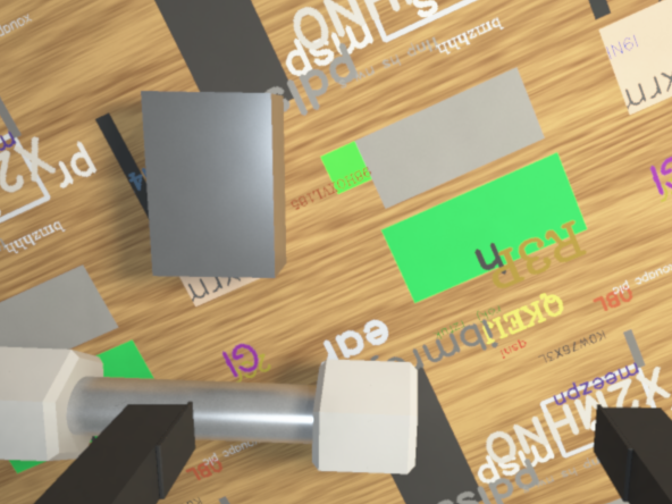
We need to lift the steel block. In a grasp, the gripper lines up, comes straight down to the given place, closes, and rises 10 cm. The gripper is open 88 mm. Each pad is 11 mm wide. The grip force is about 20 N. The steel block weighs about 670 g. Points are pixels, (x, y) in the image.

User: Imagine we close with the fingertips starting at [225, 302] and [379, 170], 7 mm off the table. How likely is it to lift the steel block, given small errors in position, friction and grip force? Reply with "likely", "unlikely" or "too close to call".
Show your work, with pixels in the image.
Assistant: Way in: clear.
The fingers overlap it by 17 mm from their tips.
They meet a corner or a slope.
That's too steep for friction to hold.
Answer: unlikely
